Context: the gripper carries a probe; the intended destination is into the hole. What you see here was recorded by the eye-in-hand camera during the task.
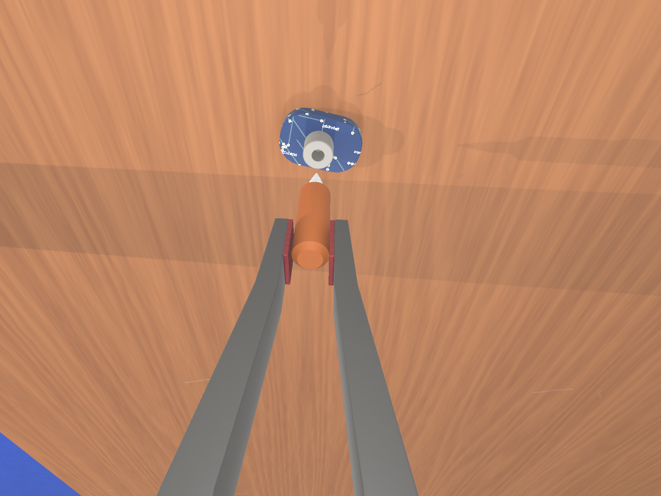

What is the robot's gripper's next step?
It's lined up and straight, so guide it straight in.

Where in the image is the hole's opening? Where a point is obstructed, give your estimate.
x=318, y=155

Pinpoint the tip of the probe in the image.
x=316, y=173

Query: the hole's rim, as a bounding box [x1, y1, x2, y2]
[311, 149, 324, 161]

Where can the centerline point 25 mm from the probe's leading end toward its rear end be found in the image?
x=314, y=206

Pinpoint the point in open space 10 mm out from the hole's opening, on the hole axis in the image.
x=317, y=165

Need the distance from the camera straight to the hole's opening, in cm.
18.0 cm

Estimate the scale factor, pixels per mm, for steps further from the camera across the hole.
1.9

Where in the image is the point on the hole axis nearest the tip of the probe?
x=316, y=173

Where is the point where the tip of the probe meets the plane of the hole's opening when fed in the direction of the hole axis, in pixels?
x=317, y=155
